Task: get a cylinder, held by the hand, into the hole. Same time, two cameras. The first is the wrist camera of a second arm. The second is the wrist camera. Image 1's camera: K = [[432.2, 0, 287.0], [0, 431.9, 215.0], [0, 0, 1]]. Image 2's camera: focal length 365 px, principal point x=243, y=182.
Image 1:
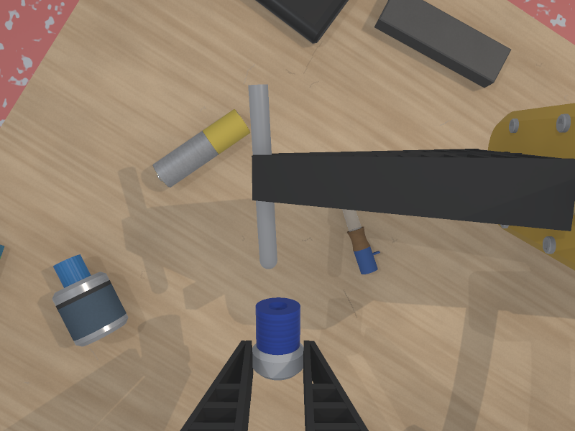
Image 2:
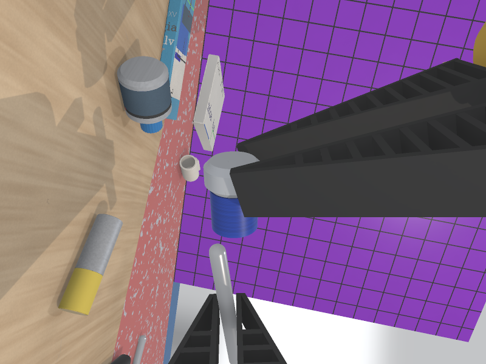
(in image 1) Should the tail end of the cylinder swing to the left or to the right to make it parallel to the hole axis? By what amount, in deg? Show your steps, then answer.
Tip at x=269, y=268
50 mm back along its center line: x=260, y=127
If it were straight, that would be at x=267, y=126
The difference has a component of 6.9 px to the left
At about 3.0 px/mm, that's 6.9 / 3.0 = 2.3 mm
Its tail end leans asin(2.3 / 50) = 3° that way, so its tip points to the right
Final answer: Right, 3°
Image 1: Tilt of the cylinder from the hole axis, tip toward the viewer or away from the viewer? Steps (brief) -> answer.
If it were straight, the cylinder would be seen about 72° from end-on
It's seen about 68° from end-on
Its tail end leans 72 - 68 = 4° toward the viewer, so its tip points away from the viewer
Final answer: Away
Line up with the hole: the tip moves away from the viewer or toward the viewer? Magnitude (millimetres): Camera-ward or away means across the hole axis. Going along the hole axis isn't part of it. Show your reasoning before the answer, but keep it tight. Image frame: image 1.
Image 1: tip at x=269, y=268, hole at x=277, y=305
Image 2: tip at x=216, y=245, hole at x=234, y=225
Let g be the gap along the axis, d the offset away from image 1's camera, and s the offset to the right in image 1
s ≈ -3.1 mm
In image 1 it looks 13.3 mm out along the axis: 0.92 g + 0.38 d = 13.3
In image 2 it looks -6.9 mm across the axis (right is positive): -0.99 d - 0.15 s = -6.9
Solving: g = 11.4 mm, d = 7.4 mm
Final answer: Toward, 7.4 mm
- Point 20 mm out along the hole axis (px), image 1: x=277, y=250
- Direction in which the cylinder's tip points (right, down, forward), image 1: [0.04, 0.96, 0.27]
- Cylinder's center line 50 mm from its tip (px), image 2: x=232, y=338
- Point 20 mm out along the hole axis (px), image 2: x=236, y=271
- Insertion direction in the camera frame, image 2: [-0.01, -0.90, -0.44]
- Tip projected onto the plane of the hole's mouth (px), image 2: x=214, y=219
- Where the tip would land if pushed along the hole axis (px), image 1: x=269, y=297
